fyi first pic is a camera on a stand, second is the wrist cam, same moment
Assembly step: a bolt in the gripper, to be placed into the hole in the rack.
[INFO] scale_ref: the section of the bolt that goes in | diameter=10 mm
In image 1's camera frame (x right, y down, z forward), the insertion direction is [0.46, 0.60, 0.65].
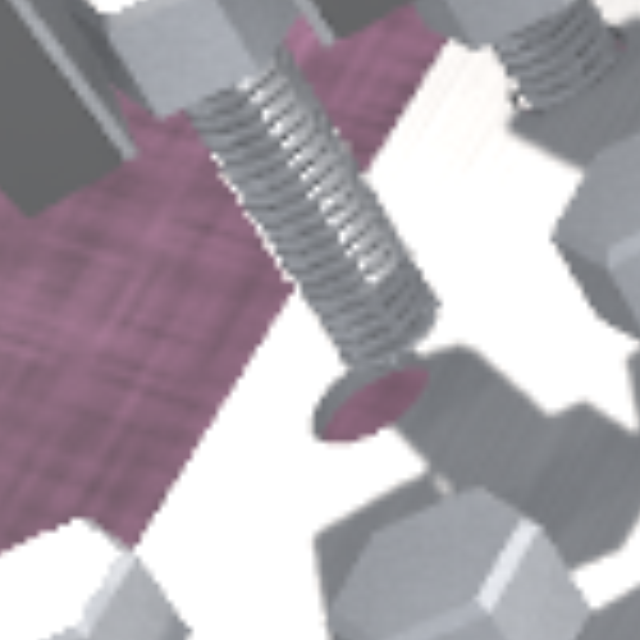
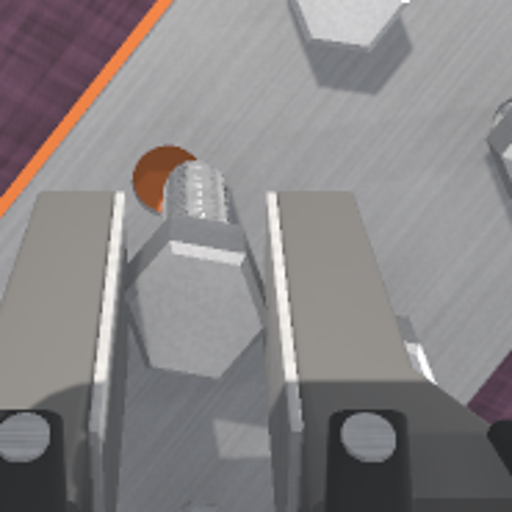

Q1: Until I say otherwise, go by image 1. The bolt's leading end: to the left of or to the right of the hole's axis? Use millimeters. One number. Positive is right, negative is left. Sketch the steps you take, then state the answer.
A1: Tip at (389, 331), hole at (369, 397)
Gap along the axis ≈ 4.4 mm
Pushed straight in, it lands at (414, 370)
Its miss has a component of 52.7 px right
Scale that way ≈ 11.98 px/mm
Offset = 52.7 / 11.98 = 4.4 mm
Answer: 4.4
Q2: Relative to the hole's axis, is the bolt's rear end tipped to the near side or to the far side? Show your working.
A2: If it were straight, the bolt would be seen about 61° from end-on
It's seen about 59° from end-on
Its rear end leans 61 - 59 = 2° to the near side, so its tip points to the far side
Answer: Near side
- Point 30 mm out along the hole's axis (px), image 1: (190, 118)
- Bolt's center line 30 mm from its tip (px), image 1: (215, 47)
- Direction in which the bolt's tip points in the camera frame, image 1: [0.44, 0.59, 0.68]
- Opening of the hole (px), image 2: (168, 181)
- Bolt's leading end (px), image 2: (195, 190)
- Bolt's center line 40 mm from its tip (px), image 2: (195, 315)
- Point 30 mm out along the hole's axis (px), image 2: (159, 257)
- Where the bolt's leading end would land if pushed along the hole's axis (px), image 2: (196, 181)
